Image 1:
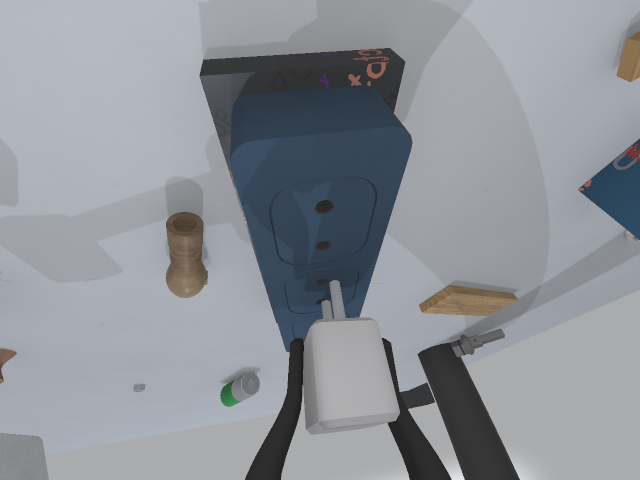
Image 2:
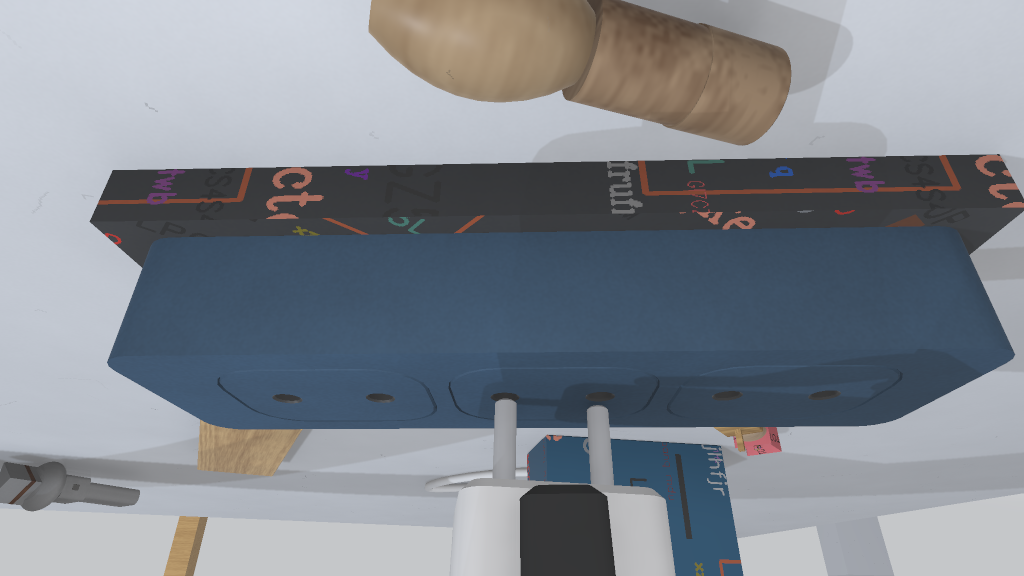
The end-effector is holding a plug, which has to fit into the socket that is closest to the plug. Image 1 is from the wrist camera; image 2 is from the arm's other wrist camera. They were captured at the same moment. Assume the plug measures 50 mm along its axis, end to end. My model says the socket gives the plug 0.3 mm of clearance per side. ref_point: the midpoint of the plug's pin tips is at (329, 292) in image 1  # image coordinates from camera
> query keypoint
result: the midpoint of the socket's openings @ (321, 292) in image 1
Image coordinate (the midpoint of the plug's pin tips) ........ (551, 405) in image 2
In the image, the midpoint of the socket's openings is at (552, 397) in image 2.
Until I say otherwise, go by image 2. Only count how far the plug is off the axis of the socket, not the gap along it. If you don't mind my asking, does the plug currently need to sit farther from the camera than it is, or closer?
closer
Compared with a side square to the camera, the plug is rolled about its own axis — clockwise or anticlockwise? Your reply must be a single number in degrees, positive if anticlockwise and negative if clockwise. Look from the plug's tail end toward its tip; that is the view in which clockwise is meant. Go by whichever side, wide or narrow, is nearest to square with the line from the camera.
-12
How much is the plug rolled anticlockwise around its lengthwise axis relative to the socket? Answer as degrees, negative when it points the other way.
-9
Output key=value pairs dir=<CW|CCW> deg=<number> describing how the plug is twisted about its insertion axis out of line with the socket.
dir=CW deg=9
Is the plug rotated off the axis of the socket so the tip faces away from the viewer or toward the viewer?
Away
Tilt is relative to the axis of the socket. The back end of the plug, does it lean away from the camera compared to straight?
No
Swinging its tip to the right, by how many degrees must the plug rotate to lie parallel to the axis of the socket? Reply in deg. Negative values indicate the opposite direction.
-1
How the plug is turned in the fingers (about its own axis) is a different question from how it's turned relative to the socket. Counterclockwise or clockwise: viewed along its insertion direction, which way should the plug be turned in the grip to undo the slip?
It should be turned counterclockwise in the grip.
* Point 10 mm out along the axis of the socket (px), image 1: (326, 313)
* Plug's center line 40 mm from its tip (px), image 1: (344, 394)
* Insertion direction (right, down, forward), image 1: [-0.19, -0.76, 0.63]
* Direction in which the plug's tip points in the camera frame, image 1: [-0.10, -0.77, 0.63]
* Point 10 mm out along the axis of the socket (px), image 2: (554, 447)
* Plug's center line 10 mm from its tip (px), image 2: (553, 453)
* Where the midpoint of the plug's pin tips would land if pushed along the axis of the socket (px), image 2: (551, 402)
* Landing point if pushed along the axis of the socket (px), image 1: (329, 291)
